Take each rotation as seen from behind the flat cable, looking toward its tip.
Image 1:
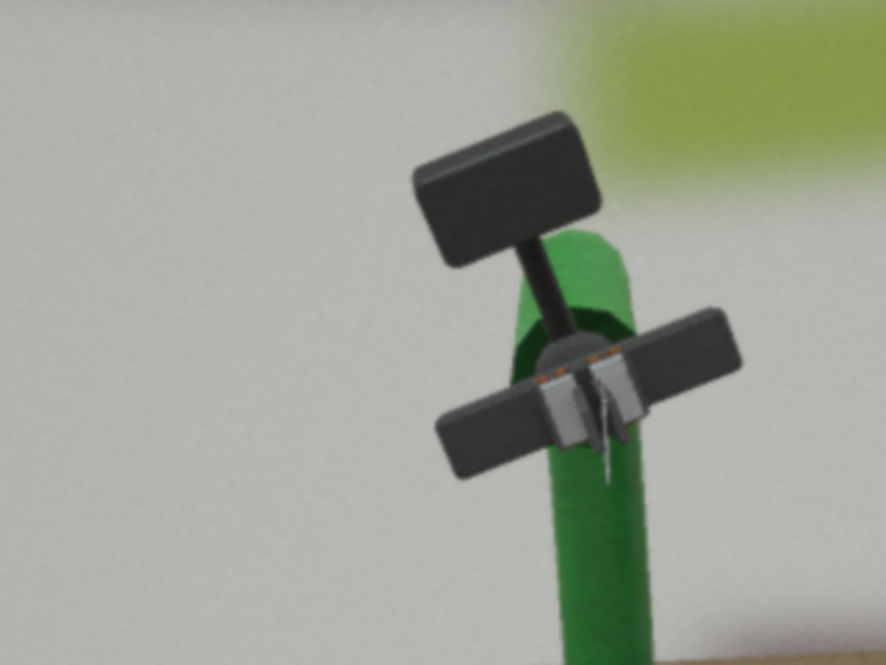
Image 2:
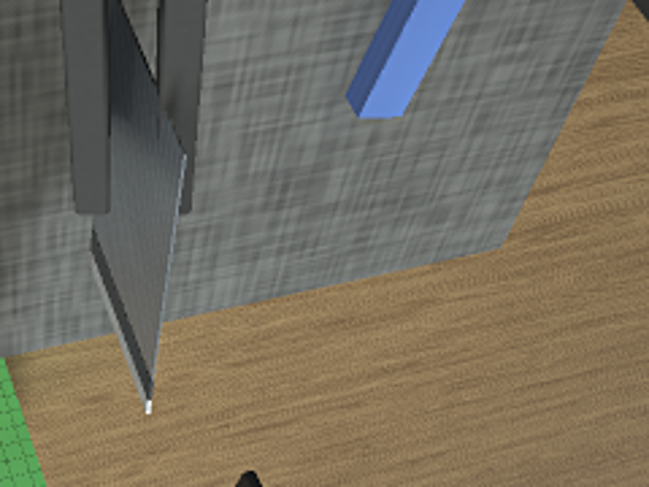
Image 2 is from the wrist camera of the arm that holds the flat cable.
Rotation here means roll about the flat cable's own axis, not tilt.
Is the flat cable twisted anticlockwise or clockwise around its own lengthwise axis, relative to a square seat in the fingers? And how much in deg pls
19 degrees anticlockwise
